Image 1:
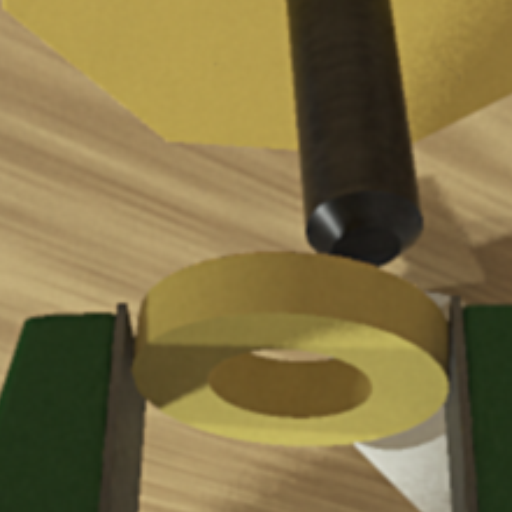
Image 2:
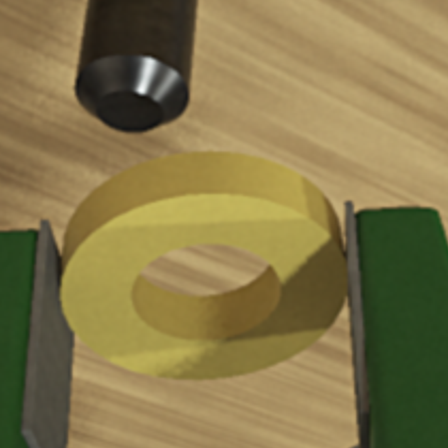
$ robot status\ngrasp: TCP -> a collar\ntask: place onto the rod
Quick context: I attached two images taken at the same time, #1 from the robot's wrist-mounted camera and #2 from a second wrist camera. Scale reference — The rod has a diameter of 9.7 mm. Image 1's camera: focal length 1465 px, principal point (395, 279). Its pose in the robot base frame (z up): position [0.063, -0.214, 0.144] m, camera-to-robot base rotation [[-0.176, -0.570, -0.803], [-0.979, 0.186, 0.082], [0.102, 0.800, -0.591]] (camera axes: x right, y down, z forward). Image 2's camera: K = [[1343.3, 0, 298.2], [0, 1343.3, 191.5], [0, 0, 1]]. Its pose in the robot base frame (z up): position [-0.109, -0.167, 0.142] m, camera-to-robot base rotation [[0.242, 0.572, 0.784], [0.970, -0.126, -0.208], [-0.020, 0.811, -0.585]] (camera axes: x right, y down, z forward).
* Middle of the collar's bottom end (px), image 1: (294, 326)
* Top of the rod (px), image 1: (366, 248)
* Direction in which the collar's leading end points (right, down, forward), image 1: [0.03, -0.88, 0.48]
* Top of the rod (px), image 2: (129, 112)
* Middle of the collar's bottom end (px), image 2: (203, 248)
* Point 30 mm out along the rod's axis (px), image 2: (89, 447)
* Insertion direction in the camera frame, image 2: [0.02, -0.81, 0.59]
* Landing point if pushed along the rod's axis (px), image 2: (211, 147)
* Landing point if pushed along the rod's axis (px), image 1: (286, 216)
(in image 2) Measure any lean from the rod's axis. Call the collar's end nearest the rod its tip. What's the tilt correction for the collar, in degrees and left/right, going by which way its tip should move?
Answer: 5.6° right
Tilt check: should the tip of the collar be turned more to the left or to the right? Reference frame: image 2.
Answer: right
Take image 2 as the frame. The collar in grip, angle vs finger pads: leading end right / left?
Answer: Left
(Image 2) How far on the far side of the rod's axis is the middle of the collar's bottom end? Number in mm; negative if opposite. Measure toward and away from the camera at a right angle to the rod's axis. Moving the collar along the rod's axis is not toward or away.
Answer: 4
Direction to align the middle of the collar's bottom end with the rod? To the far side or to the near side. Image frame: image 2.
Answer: Near side
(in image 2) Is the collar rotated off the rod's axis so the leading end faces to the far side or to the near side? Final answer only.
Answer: Far side
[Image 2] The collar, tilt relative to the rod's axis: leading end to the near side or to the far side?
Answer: Far side
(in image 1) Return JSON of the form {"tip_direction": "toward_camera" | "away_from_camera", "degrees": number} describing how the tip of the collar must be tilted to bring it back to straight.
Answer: {"tip_direction": "away_from_camera", "degrees": 7.6}
